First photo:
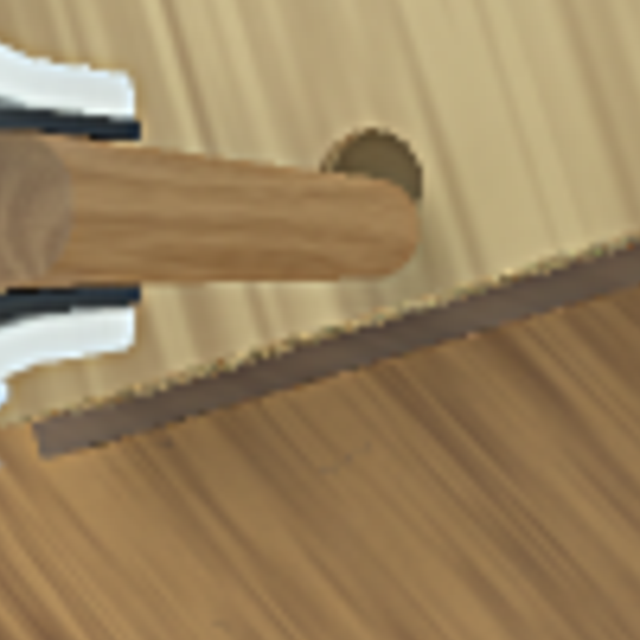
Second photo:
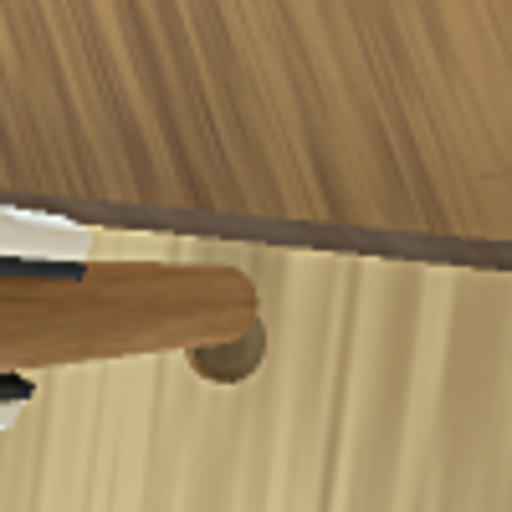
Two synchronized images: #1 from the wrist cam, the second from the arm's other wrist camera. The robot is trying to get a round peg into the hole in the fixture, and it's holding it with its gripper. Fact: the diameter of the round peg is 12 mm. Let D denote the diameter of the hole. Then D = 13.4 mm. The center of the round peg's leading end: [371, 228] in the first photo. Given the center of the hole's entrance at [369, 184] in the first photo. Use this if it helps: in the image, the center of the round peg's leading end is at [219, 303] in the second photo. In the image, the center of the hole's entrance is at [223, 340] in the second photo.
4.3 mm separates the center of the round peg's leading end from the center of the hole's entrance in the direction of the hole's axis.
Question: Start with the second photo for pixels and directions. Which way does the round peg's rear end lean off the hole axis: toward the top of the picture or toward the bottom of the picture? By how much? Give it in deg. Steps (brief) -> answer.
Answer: Tip at [219, 303]
50 mm back along its center line: [77, 311]
If it were straight, that would be at [76, 301]
The difference has a component of 10.2 px toward the bottom of the picture
At about 8.6 px/mm, that's 10.2 / 8.6 = 1.2 mm
Its rear end leans asin(1.2 / 50) = 1° that way, so its tip points toward the top of the picture
Answer: 1° down
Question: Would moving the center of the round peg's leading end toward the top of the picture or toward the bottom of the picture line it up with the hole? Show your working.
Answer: Tip at [219, 303], hole at [223, 340]
Gap along the axis ≈ 4.3 mm
Pushed straight in, it lands at [228, 303]
Its miss has a component of 36.5 px toward the top of the picture
Scale that way ≈ 6.56 px/mm
Offset = 36.5 / 6.56 = 5.6 mm
Answer: Down
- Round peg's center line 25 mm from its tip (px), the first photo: [293, 224]
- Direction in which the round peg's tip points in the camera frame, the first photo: [0.45, 0.03, 0.89]
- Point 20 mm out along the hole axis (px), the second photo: [176, 343]
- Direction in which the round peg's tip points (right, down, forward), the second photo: [0.43, -0.03, 0.90]
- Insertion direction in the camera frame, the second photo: [0.43, -0.01, 0.90]
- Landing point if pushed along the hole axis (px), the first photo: [382, 228]
